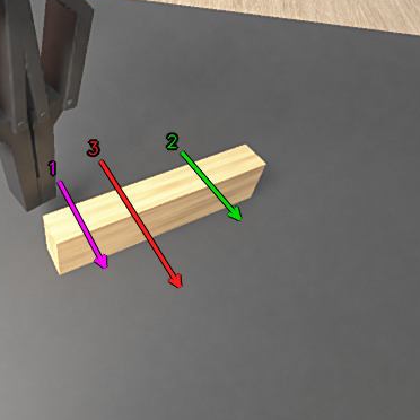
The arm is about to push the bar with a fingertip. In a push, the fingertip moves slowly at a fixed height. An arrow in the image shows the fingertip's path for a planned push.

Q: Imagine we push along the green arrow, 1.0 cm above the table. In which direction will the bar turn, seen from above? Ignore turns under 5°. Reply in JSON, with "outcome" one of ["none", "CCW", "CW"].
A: {"outcome": "CW"}
